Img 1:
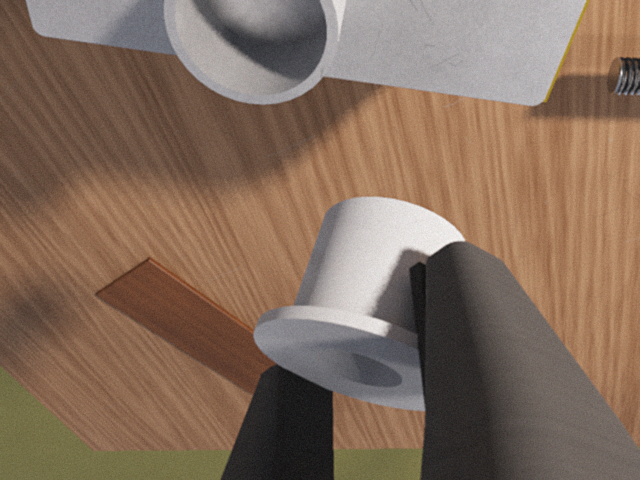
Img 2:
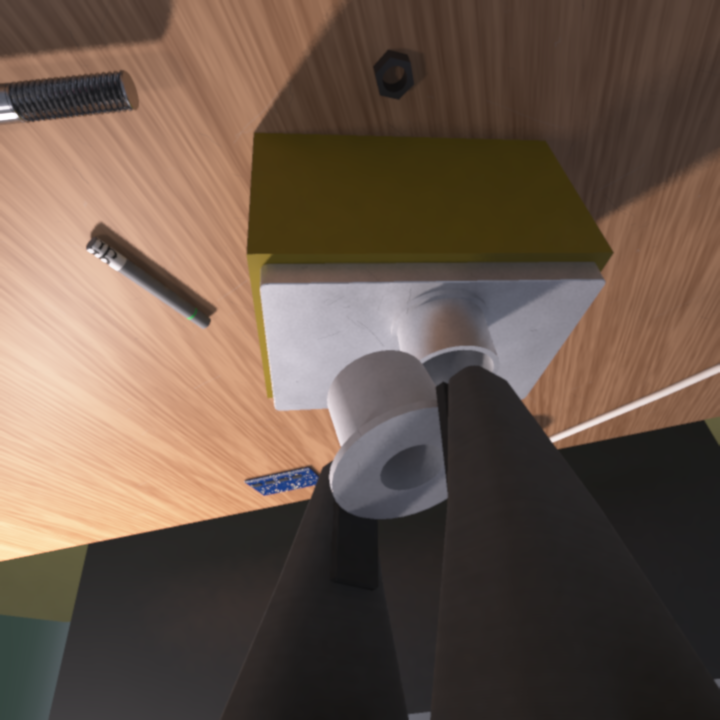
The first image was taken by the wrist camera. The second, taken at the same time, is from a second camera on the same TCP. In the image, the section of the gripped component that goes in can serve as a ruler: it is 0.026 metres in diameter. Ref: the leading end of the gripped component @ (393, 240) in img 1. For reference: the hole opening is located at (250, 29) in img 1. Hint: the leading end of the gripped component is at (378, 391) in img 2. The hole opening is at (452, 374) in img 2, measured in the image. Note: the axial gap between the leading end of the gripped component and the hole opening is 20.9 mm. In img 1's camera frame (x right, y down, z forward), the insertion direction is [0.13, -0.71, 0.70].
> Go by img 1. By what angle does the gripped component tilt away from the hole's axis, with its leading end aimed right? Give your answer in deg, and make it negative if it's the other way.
8.2

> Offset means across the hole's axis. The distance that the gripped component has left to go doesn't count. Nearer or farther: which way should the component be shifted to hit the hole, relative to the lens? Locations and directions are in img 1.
Nearer

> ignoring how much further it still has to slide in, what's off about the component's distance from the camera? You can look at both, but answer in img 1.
it's too far

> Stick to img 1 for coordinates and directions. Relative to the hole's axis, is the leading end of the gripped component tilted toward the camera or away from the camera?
Toward
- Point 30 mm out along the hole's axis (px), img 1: (209, 131)
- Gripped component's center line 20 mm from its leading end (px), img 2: (405, 452)
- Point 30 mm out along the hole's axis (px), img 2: (474, 460)
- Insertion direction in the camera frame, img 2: [-0.10, -0.81, 0.58]
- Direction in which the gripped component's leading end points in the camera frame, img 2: [-0.27, -0.61, 0.75]
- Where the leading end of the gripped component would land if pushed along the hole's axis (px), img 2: (368, 327)
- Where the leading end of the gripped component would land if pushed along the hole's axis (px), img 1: (396, 165)

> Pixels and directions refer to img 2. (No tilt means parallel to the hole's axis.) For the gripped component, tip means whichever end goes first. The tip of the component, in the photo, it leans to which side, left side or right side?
left

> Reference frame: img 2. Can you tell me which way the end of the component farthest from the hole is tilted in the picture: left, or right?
Right
